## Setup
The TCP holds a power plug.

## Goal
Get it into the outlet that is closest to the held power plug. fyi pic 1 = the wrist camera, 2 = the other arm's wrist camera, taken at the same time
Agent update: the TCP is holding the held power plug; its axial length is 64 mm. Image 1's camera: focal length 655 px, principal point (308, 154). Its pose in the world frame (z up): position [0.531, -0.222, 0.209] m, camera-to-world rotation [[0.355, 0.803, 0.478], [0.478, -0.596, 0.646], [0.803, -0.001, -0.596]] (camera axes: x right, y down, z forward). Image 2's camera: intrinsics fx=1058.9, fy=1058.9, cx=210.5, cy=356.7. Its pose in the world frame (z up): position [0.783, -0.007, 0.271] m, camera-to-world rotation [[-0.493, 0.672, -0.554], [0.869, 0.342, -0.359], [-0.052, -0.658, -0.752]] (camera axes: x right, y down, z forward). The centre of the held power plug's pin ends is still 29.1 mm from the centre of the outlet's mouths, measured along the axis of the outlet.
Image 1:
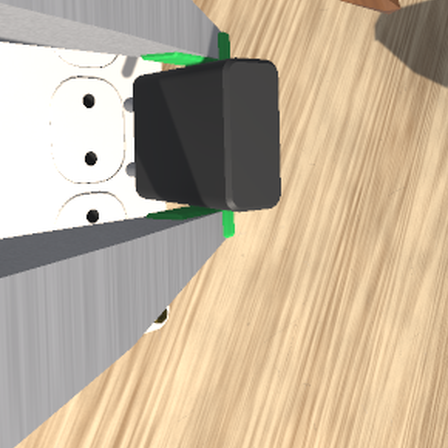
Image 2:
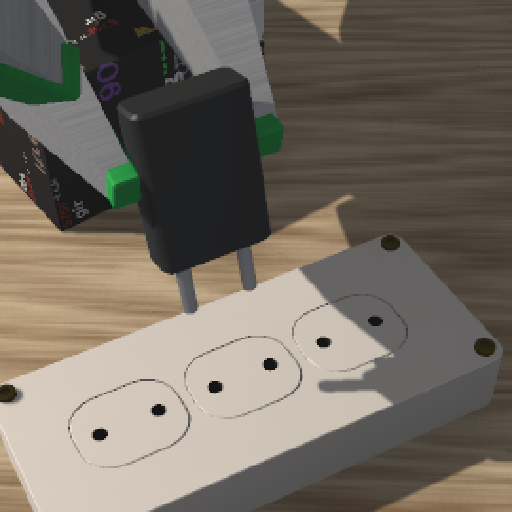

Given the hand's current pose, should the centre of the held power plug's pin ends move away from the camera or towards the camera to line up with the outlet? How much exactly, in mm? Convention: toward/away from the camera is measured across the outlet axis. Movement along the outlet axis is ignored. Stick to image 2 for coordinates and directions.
5 mm towards
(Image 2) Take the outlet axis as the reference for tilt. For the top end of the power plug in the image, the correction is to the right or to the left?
right
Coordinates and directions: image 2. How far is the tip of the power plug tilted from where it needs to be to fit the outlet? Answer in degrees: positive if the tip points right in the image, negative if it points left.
+6°
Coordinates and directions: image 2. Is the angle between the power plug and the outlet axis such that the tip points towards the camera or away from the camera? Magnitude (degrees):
13° towards
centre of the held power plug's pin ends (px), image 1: (130, 137)
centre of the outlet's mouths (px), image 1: (89, 129)
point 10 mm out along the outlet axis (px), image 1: (108, 129)
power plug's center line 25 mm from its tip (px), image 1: (170, 136)
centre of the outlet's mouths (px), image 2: (242, 375)
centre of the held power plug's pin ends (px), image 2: (220, 299)
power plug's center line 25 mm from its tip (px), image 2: (207, 224)
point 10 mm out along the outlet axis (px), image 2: (241, 354)
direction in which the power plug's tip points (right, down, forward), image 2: [0.16, 0.80, 0.58]
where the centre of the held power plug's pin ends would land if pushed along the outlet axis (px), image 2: (225, 364)
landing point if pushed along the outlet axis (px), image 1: (72, 138)
